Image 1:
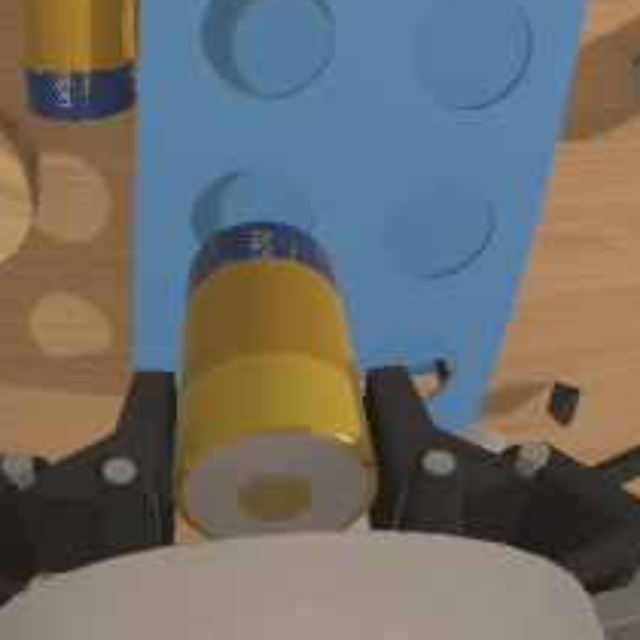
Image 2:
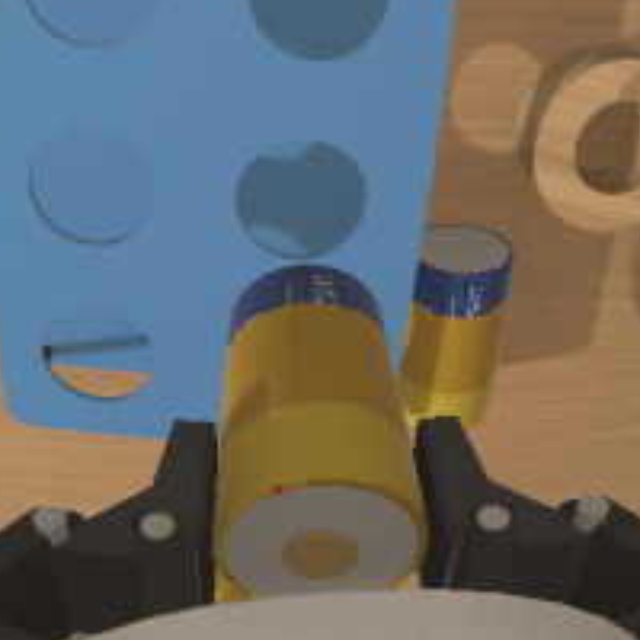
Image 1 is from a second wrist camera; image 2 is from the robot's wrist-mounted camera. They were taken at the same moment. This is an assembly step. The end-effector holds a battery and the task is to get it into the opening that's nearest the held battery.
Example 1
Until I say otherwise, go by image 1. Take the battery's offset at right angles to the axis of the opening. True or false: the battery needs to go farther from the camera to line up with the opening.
True

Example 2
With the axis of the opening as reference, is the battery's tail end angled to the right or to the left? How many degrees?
0 degrees

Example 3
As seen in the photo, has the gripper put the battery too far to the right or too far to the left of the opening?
It has put it too far to the right.

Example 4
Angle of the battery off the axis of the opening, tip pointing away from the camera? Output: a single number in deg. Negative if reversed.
0

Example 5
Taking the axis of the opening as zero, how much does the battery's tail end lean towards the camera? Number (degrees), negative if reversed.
0

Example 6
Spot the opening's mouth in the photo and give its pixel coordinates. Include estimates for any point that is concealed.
[251, 223]

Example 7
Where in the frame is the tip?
[260, 283]

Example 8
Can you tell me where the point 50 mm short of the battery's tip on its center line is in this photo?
[272, 447]

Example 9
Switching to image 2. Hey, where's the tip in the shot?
[305, 329]

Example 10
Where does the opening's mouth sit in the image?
[302, 201]

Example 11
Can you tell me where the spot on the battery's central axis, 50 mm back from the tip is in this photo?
[317, 501]

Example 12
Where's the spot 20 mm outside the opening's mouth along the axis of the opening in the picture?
[305, 238]

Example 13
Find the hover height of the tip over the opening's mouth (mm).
43.2 mm

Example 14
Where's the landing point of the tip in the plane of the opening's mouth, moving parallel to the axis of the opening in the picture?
[299, 235]

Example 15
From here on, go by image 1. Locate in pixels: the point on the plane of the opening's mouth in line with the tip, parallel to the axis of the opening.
[254, 193]

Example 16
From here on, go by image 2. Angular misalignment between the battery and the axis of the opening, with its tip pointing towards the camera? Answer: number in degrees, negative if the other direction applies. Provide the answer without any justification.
0
